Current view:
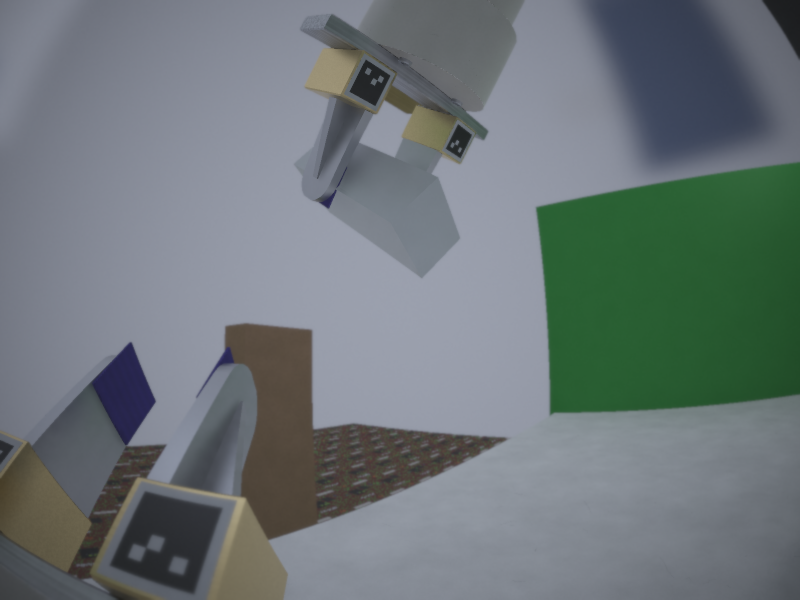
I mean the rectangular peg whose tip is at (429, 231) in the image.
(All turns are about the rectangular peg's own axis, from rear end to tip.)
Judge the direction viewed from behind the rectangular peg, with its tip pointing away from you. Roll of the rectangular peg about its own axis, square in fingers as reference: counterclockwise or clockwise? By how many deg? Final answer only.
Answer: 30.0 degrees counterclockwise
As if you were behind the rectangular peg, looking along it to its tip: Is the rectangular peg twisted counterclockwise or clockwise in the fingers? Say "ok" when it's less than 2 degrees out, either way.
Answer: counterclockwise
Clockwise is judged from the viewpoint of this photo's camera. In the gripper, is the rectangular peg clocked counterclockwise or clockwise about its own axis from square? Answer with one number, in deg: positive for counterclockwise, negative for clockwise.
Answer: -30.0
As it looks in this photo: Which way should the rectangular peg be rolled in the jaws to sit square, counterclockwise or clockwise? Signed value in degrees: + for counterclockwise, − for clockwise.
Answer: 30.0
